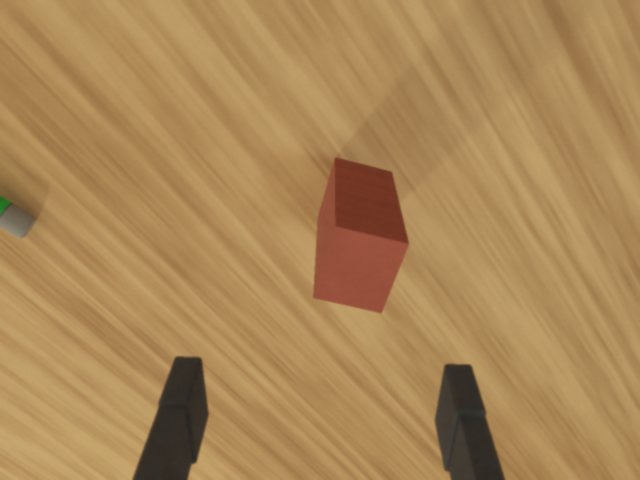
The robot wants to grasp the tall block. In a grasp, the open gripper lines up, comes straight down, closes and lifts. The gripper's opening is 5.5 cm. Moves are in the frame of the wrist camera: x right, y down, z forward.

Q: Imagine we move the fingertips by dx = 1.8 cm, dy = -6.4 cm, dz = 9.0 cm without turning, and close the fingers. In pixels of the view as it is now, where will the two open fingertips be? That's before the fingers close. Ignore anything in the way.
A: [297, 168] and [434, 171]

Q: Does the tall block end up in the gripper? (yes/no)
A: no

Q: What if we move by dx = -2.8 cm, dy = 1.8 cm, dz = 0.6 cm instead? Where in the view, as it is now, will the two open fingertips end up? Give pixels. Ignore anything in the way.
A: [98, 454] and [320, 461]
